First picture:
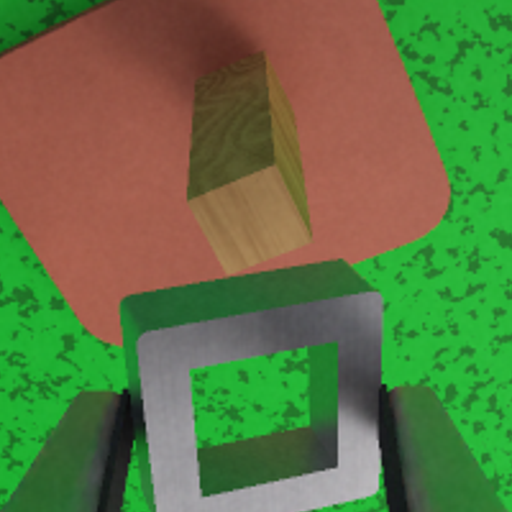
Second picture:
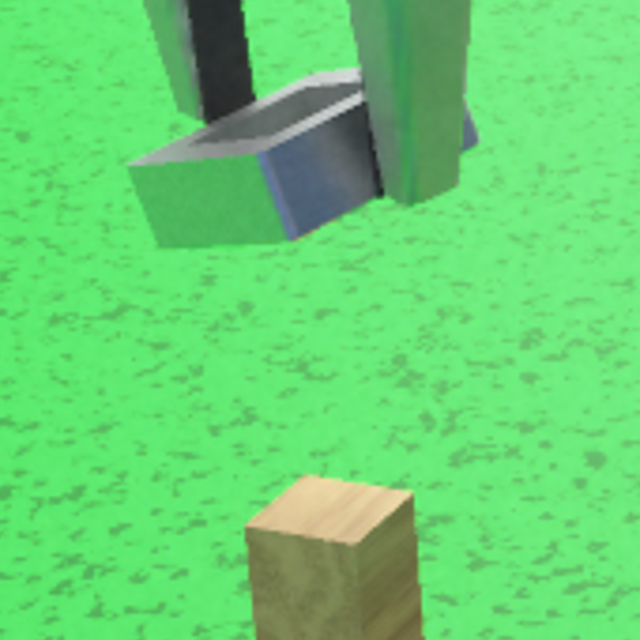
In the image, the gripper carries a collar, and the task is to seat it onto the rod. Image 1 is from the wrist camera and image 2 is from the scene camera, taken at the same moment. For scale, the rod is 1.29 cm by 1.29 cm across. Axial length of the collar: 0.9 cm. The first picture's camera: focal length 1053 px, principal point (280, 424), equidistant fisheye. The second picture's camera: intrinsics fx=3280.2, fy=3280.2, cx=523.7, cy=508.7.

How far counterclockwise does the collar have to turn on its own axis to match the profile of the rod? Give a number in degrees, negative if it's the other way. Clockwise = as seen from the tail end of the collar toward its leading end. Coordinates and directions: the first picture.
23

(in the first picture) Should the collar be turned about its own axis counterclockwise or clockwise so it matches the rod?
Counterclockwise

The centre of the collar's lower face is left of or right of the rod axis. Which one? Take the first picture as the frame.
Left

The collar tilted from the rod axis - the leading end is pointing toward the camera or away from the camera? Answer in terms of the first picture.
Away

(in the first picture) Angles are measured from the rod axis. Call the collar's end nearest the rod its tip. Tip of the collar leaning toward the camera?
No

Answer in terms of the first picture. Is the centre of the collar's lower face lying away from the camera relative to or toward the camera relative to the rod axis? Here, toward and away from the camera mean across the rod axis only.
Away

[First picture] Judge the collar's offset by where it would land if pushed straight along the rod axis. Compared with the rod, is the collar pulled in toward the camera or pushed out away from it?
Pushed out
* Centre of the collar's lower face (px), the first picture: (241, 379)
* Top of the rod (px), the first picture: (250, 221)
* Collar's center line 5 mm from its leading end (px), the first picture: (255, 402)
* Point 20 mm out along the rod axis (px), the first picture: (254, 302)
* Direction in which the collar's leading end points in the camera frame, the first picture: [-0.32, -0.50, 0.81]
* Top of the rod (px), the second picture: (329, 508)
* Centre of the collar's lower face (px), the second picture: (319, 197)
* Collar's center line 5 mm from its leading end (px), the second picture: (301, 150)
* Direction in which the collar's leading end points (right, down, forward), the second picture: [0.33, 0.90, 0.29]
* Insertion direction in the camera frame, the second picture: [0.05, 0.90, 0.43]
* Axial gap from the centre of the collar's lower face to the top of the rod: 34.1 mm
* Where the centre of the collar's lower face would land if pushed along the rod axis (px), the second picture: (345, 511)
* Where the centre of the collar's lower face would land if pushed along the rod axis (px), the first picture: (238, 227)
